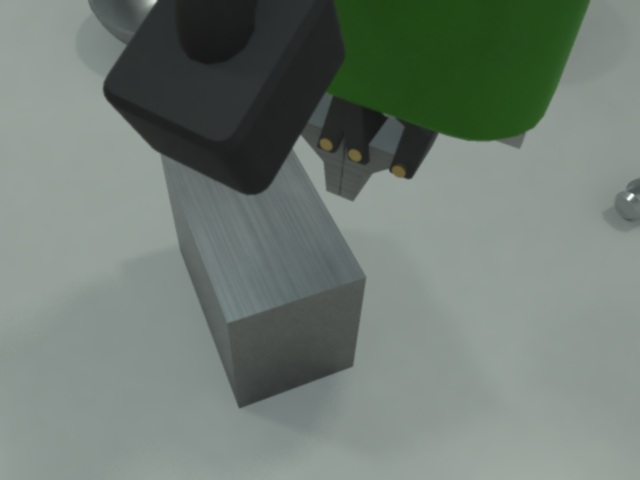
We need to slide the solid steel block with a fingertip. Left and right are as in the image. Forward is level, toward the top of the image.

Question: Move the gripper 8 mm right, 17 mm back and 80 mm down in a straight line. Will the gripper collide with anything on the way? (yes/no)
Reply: yes
